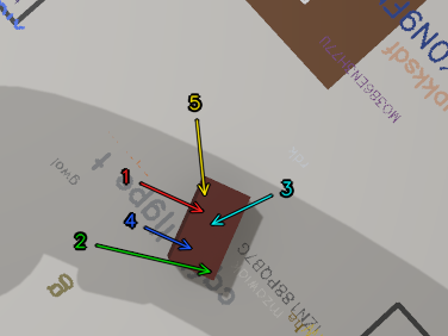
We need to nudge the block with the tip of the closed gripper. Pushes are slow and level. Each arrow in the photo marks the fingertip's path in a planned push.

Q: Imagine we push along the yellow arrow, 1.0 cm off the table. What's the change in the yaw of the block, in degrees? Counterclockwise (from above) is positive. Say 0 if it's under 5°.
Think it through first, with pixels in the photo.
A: The push goes from (196, 120) to (204, 194).
In the photo, it goes mostly down.
The center of mass is at (208, 226).
The push's line passes through the center of mass.
Pushing down, through the center of mass, slides it with almost no turn.
Answer: 0
